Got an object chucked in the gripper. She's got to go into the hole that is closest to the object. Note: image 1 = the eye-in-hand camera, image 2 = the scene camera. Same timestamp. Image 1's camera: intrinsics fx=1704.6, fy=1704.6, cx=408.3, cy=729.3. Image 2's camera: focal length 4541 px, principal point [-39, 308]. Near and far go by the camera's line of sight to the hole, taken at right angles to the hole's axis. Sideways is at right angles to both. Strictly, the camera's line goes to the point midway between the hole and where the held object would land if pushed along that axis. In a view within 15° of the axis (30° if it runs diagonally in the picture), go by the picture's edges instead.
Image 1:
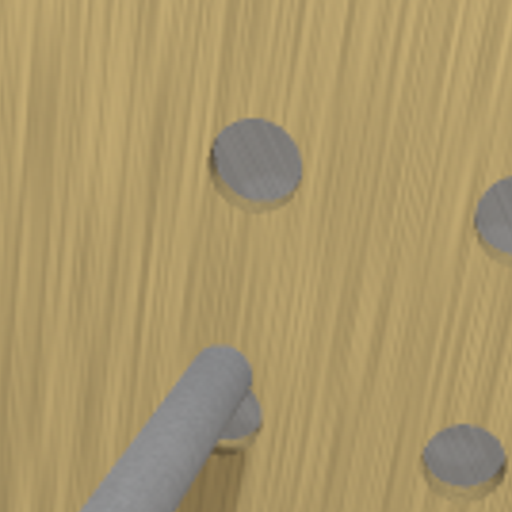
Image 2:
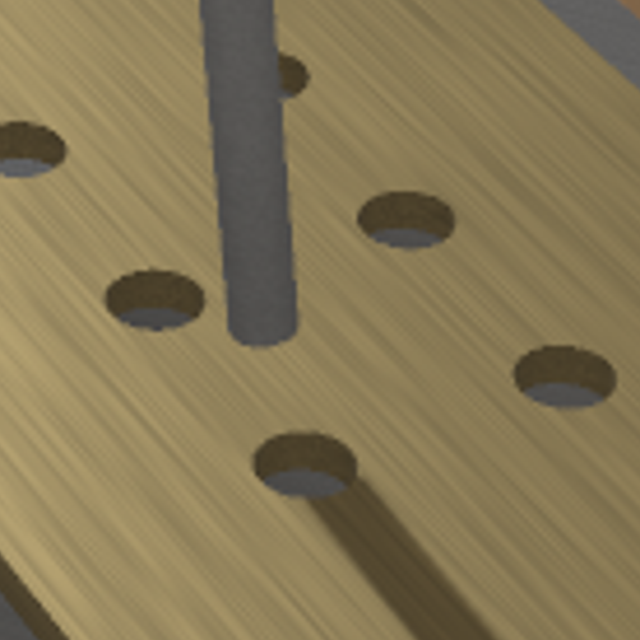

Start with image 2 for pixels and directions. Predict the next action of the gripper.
Swing the object's rear end 6° to the right, pivoting on its tip. Shift the object 4 mm to the right and 7 mm nearer to the camera. Then slide it straight in.
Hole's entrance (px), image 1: [219, 415]
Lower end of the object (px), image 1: [222, 375]
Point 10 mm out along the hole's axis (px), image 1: [206, 454]
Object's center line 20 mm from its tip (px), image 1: [177, 440]
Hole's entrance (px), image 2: [305, 464]
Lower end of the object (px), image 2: [263, 326]
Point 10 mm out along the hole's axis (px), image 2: [309, 371]
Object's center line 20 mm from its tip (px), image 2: [247, 130]
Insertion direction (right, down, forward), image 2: [0.01, 0.80, 0.60]
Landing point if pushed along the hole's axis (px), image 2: [260, 410]
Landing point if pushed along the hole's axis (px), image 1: [233, 342]
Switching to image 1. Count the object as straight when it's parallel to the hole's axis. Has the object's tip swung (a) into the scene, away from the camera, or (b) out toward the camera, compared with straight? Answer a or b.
a
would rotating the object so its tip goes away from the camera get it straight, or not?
no
